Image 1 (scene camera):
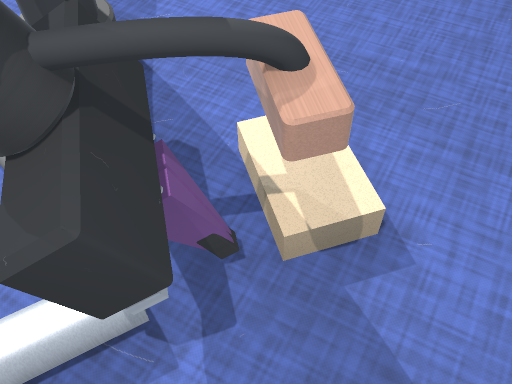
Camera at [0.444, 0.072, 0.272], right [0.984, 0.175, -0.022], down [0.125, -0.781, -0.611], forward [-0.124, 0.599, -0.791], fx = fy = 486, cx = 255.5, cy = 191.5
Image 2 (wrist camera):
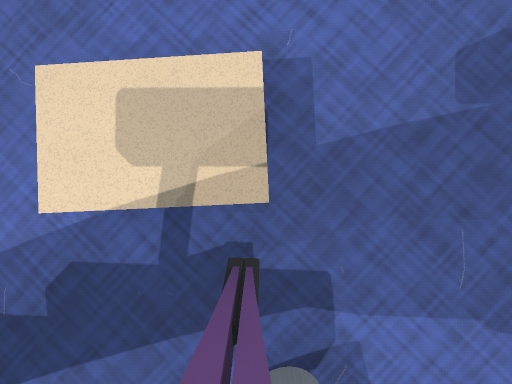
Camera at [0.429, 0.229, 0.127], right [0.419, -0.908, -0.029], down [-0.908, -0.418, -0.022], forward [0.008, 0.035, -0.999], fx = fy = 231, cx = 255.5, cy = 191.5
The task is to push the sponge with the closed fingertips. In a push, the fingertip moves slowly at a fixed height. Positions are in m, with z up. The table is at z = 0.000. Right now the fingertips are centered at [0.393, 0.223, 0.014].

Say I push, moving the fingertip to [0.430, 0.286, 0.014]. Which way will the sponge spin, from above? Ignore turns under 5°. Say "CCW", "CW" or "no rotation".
no rotation
